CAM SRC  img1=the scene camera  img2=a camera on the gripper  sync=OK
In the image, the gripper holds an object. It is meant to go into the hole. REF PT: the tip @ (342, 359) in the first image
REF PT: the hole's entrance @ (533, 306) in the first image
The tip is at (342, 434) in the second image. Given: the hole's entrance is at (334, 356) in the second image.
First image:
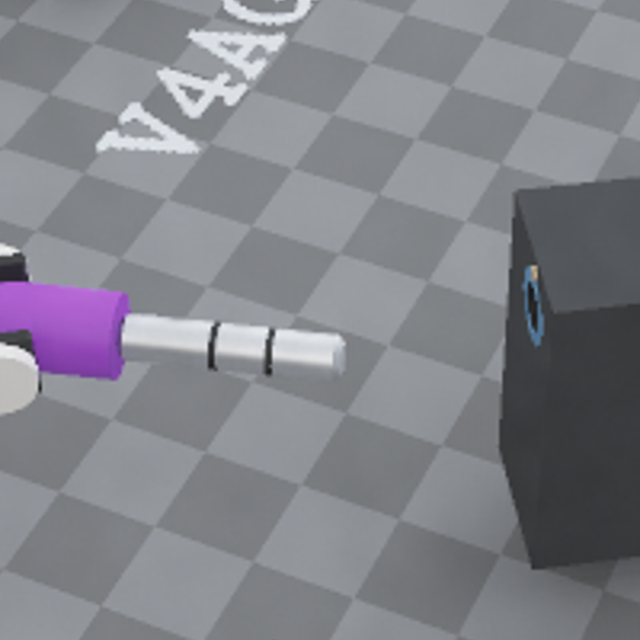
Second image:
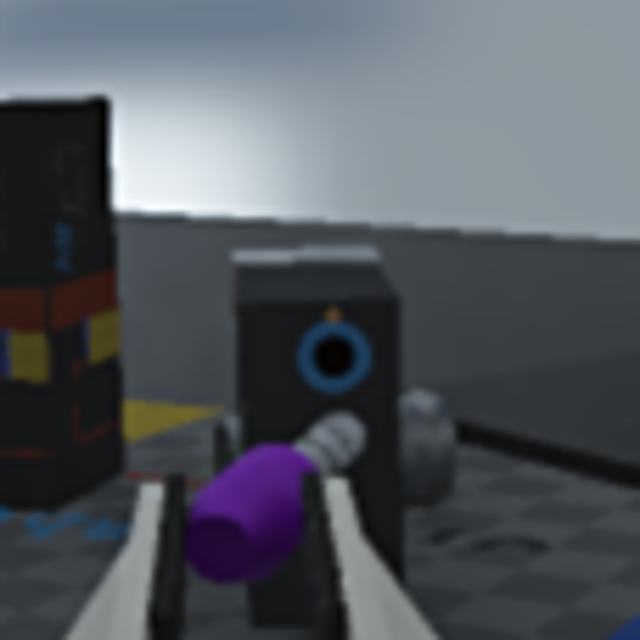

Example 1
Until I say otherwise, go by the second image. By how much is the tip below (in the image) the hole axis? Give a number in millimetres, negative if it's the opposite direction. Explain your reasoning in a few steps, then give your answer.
Tip at (342, 434), hole at (334, 356)
Gap along the axis ≈ 25.2 mm
Pushed straight in, it lands at (331, 398)
Its miss has a component of 41.3 px down in the image
Scale that way ≈ 6.61 px/mm
Offset = 41.3 / 6.61 = 6.2 mm
Answer: 6.2
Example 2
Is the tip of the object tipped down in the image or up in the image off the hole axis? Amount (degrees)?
1° up
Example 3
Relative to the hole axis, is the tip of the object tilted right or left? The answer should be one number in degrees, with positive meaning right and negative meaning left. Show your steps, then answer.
Tip at (342, 434)
50 mm back along its center line: (224, 542)
If it were straight, that would be at (374, 540)
The difference has a component of 149.2 px left
At about 9.65 px/mm, that's 149.2 / 9.65 = 15.5 mm
Its rear end leans asin(15.5 / 50) = 18° that way, so its tip points right
Answer: 18
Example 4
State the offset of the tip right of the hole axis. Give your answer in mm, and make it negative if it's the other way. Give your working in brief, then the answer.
Tip at (342, 434), hole at (334, 356)
Gap along the axis ≈ 25.2 mm
Pushed straight in, it lands at (331, 398)
Its miss has a component of 1.9 px left
Scale that way ≈ 6.8 px/mm
Offset = 1.9 / 6.8 = 0.3 mm
Answer: -0.3
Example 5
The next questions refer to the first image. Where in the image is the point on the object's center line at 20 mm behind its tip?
(193, 343)
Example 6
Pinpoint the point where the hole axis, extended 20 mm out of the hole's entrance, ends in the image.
(382, 324)
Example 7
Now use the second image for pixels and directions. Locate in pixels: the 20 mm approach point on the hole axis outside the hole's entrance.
(343, 381)
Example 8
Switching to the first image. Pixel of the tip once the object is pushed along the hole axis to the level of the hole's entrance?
(529, 337)
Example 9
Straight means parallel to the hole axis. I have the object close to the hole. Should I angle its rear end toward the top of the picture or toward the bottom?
Bottom
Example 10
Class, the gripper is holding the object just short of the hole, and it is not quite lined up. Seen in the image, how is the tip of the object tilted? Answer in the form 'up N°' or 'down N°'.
down 12°
